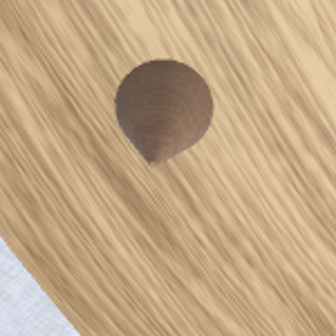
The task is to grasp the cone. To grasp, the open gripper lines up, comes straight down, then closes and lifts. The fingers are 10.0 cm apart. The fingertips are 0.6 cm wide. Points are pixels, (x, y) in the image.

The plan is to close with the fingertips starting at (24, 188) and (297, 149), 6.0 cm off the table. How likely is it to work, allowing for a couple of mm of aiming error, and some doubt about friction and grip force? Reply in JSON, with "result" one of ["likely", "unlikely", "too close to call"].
{"result": "unlikely"}
